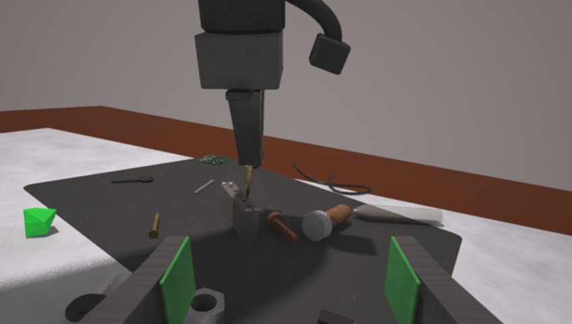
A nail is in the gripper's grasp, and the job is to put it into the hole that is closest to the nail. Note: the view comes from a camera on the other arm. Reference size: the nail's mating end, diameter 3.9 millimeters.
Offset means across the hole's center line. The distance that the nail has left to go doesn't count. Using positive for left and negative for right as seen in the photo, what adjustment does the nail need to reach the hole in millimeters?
-3.2 mm
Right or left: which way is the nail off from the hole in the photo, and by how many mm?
Left, 3.2 mm
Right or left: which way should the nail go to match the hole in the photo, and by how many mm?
Right, 3.2 mm
